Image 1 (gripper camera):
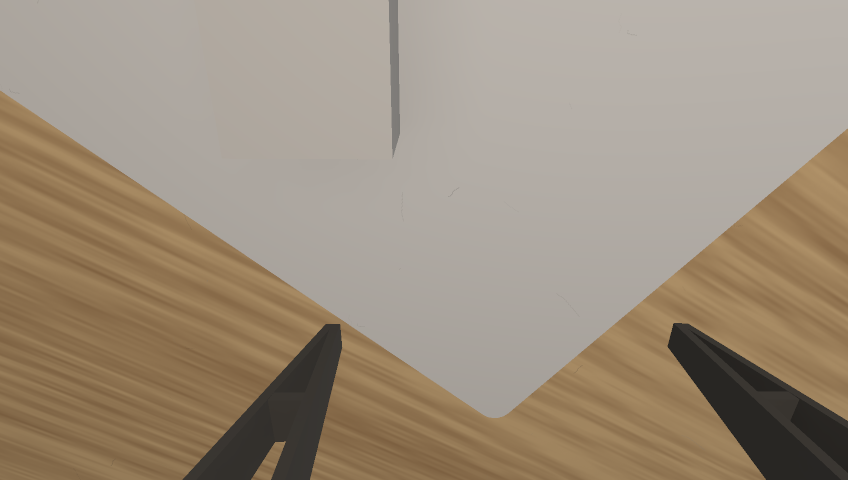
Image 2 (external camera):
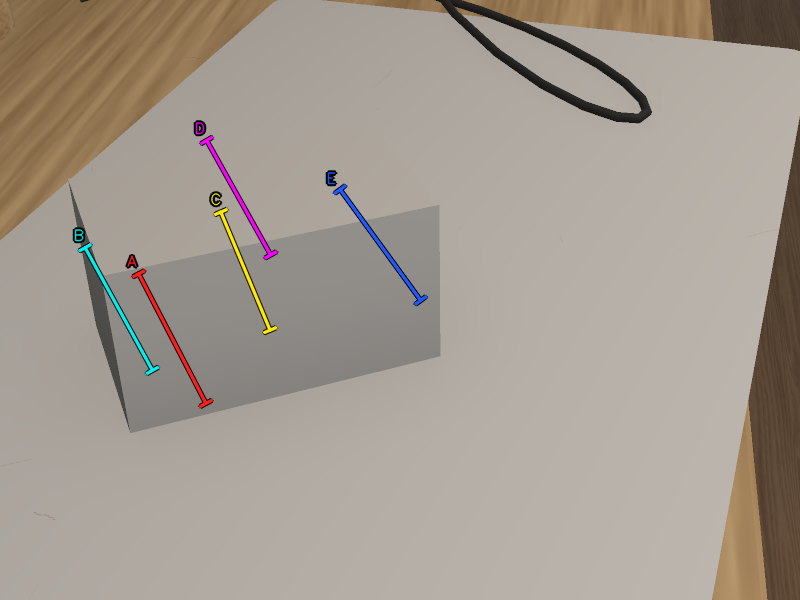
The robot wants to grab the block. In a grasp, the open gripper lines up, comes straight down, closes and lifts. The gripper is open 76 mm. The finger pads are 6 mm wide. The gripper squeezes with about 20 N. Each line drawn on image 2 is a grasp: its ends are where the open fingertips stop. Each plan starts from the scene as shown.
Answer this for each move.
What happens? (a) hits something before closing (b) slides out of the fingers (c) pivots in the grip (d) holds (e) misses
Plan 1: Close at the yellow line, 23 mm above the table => a
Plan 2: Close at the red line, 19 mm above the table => a
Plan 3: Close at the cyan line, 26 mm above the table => d
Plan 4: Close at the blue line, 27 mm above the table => d
